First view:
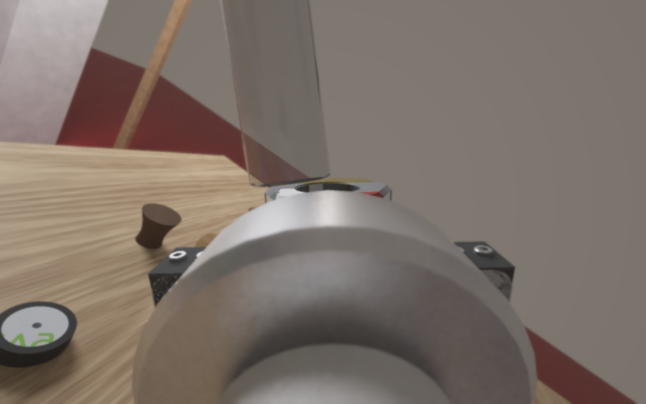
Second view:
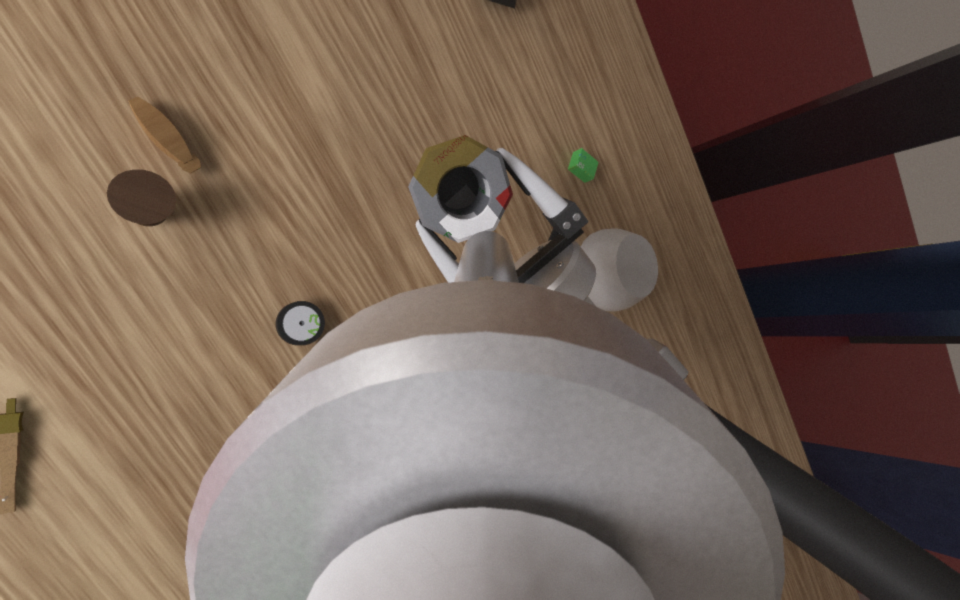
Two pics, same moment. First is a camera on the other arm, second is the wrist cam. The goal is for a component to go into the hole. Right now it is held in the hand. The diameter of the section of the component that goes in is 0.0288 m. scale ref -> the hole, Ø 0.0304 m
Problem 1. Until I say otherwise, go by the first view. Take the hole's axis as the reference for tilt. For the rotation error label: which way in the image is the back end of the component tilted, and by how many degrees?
Left, 5.4°
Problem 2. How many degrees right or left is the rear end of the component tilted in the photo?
5.4° left.
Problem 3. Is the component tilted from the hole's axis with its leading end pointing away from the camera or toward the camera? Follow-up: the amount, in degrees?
Toward, 5.3°
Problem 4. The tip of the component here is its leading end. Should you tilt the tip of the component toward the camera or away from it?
away
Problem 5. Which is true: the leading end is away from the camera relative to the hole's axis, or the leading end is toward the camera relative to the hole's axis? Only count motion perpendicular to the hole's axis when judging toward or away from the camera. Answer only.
Toward
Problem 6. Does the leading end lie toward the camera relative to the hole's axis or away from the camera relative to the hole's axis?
Toward
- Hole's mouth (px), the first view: (328, 186)
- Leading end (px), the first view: (290, 181)
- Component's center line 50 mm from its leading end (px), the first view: (270, 32)
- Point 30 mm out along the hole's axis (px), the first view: (326, 121)
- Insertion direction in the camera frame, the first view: [0.03, 0.97, 0.23]
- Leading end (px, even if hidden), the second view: (486, 254)
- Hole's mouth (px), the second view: (464, 193)
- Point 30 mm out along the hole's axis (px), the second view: (469, 197)
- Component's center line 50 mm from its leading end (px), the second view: (486, 276)
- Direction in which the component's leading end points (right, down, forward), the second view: [0.02, -0.30, 0.95]
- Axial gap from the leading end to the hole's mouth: 8.3 mm
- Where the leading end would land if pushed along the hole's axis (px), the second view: (485, 252)
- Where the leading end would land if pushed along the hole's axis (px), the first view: (292, 204)
